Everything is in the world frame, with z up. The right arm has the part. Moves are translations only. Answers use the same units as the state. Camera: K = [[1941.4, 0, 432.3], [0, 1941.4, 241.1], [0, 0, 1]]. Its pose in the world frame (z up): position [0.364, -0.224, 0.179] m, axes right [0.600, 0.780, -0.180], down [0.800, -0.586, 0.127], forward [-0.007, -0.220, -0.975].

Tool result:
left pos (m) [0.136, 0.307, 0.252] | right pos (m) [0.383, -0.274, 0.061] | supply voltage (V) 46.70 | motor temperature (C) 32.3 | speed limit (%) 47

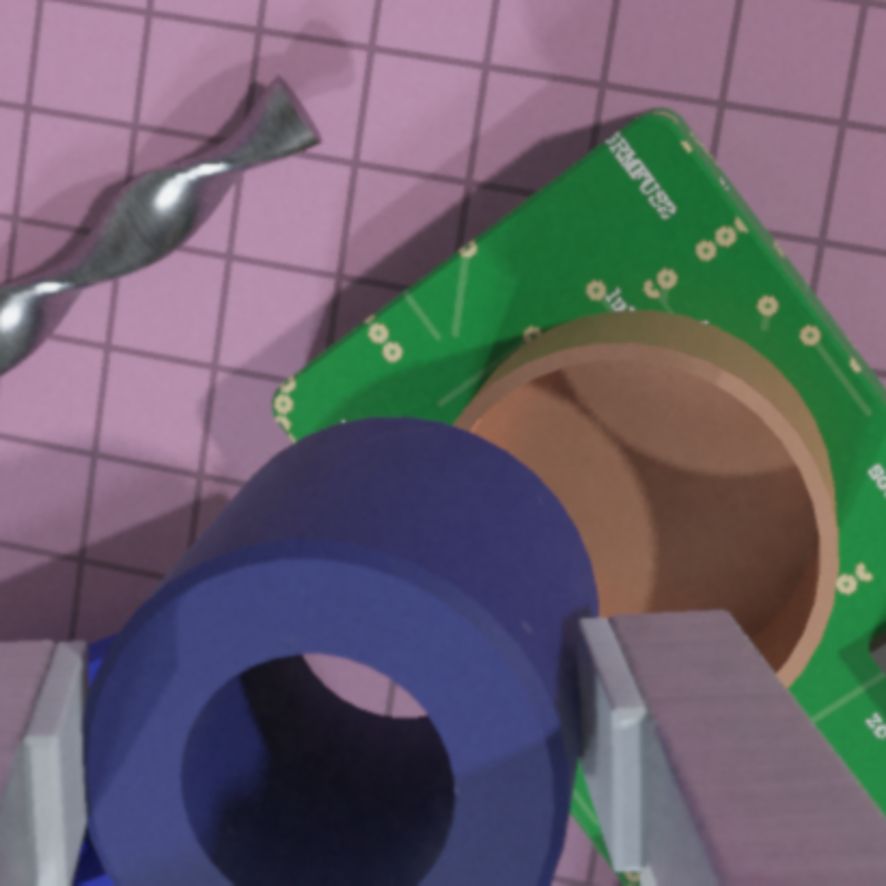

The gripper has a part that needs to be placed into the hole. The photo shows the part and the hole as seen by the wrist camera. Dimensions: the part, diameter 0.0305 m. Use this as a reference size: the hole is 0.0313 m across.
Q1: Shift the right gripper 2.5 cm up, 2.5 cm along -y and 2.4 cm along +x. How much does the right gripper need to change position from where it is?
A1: [0.024, -0.025, 0.025]
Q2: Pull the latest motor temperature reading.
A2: 32.3 C
